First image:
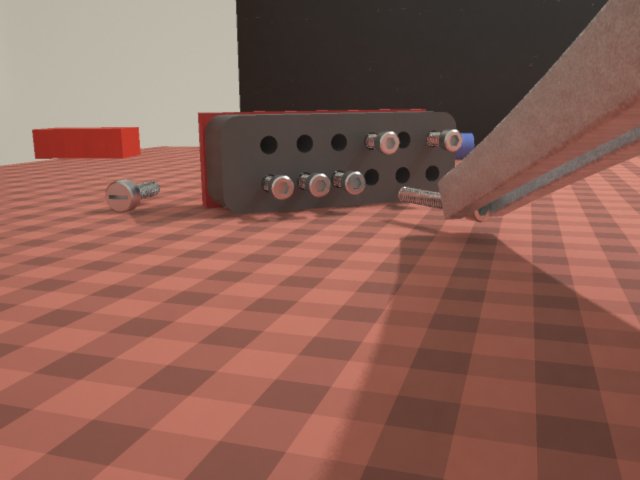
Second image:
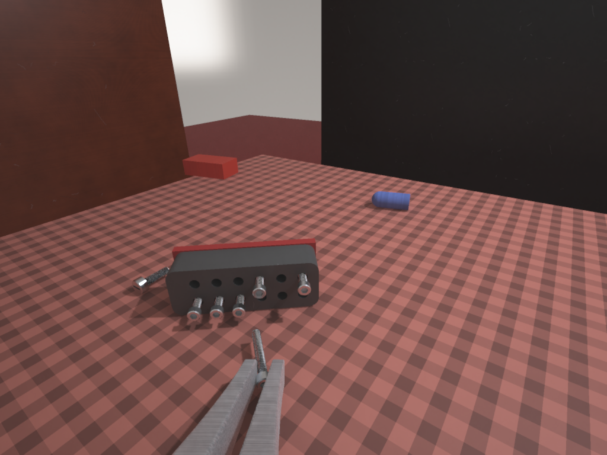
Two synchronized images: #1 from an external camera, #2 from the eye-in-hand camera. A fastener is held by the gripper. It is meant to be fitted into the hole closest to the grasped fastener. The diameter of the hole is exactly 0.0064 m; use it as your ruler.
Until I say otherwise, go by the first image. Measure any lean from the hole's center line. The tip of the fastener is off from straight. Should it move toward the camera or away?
away
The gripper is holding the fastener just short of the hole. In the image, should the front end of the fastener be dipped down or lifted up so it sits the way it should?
up
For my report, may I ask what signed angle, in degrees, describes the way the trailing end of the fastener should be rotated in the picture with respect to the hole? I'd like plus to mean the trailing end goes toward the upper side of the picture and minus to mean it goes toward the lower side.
-1.8°
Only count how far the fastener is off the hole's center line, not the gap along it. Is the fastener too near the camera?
Yes
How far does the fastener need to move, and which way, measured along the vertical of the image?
3.3 mm toward the top
